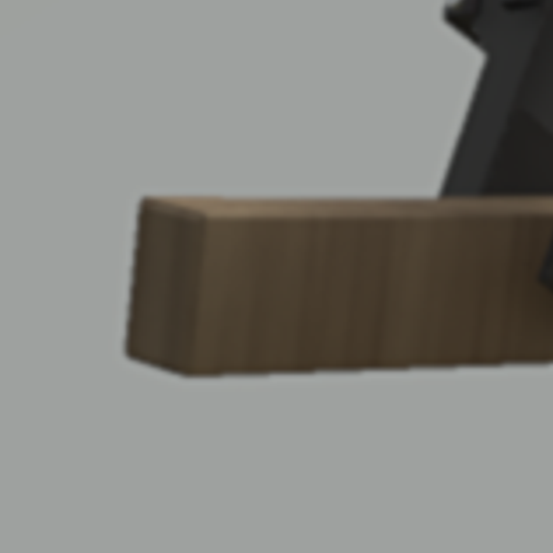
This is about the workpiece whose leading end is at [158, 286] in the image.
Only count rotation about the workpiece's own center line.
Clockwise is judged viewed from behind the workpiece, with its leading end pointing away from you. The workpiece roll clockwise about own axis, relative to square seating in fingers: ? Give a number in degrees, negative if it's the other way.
-13.9

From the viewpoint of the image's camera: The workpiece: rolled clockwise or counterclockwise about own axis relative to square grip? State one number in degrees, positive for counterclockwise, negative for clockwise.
-13.9

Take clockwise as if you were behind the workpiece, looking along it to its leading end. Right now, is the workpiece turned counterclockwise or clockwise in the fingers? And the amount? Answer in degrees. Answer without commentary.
counterclockwise, 13.9 deg
